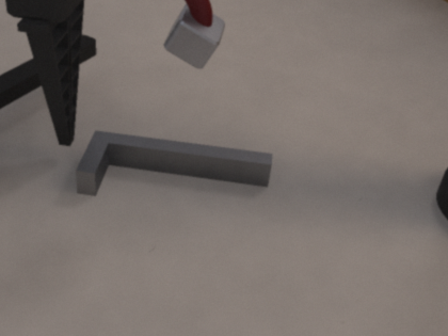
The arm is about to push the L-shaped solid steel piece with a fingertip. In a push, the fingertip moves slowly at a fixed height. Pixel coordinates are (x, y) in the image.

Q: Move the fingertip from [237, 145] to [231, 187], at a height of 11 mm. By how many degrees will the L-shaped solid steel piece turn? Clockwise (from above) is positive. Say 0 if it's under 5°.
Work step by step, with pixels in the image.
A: In the image, it goes mostly down.
The center of mass is at [161, 160].
The push's line passes right of the center of mass.
Pushing down, right of the center of mass, turns it clockwise.
Answer: 25
